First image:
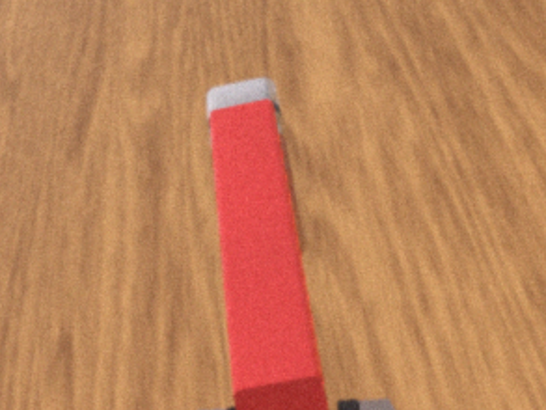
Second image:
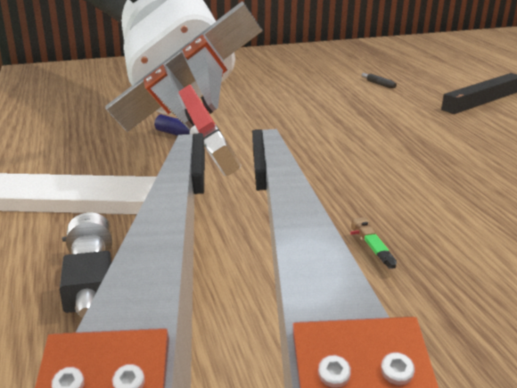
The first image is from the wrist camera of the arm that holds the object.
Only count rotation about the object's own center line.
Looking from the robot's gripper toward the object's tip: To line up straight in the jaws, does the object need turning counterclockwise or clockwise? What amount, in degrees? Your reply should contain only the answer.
clockwise, 6°

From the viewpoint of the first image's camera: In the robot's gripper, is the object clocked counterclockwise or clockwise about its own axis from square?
counterclockwise

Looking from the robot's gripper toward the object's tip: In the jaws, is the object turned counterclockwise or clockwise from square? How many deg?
counterclockwise, 6°

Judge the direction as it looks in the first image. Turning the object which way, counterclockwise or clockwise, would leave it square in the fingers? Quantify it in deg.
clockwise, 6°
